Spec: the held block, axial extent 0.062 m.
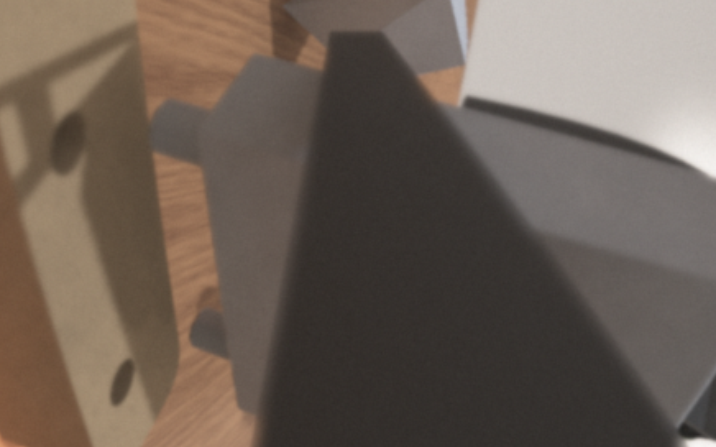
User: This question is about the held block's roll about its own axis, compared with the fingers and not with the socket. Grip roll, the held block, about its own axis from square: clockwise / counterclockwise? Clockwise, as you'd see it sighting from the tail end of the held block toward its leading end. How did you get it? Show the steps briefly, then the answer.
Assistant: Across its leading end, its midline runs from (169,256) to (192,222)
Square in the fingers, that would run from (169,254) to (192,224)
So it's rolled about 6° counterclockwise
So: counterclockwise

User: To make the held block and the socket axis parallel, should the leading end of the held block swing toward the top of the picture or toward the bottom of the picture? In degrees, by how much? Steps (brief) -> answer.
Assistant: Leading end at (180,239)
50 mm back along its center line: (577,366)
If it were straight, that would be at (584,339)
The difference has a component of 28.8 px toward the bottom of the picture
At about 8.8 px/mm, that's 28.8 / 8.8 = 3.3 mm
Its tail end leans asin(3.3 / 50) = 4° that way, so its leading end points toward the top of the picture
So: 4 degrees down

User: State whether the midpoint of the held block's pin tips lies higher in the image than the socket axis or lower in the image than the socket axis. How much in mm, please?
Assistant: 7.5 mm higher

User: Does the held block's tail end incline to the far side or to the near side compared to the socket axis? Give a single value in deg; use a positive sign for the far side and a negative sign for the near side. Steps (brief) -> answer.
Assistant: Leading end at (180,239)
50 mm back along its center line: (577,366)
If it were straight, that would be at (584,339)
The difference has a component of 1.4 px to the near side
At about 1.03 px/mm, that's 1.4 / 1.03 = 1.4 mm
Its tail end leans asin(1.4 / 50) = 2° that way, so its leading end points to the far side
So: -2

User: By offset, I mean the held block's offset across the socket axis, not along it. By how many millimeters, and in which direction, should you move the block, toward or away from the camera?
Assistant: 12.6 mm toward the camera

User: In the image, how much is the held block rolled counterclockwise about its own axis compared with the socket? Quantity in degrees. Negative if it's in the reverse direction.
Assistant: 6

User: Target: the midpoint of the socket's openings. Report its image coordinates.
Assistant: (98,280)

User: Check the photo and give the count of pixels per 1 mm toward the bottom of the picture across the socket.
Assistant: 8.9

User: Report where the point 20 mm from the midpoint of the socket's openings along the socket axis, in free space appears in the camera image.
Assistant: (265,331)

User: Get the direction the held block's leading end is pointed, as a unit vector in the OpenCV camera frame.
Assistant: [-0.92, -0.26, 0.31]

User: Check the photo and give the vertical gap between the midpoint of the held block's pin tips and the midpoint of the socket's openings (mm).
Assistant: 3.4

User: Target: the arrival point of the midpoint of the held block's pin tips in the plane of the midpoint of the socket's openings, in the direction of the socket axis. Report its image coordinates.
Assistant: (156,232)

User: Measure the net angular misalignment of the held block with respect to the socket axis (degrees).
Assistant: 4
